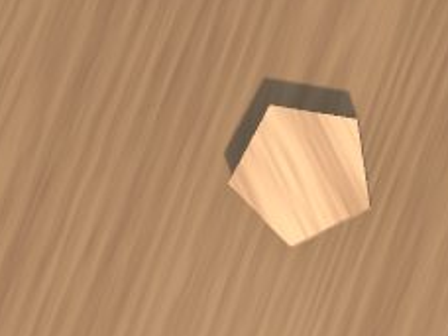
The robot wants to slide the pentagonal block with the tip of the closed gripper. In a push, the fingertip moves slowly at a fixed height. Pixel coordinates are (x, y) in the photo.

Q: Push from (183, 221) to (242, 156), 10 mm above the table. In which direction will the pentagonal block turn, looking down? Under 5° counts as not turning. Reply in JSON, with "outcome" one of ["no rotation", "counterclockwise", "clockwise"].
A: {"outcome": "clockwise"}
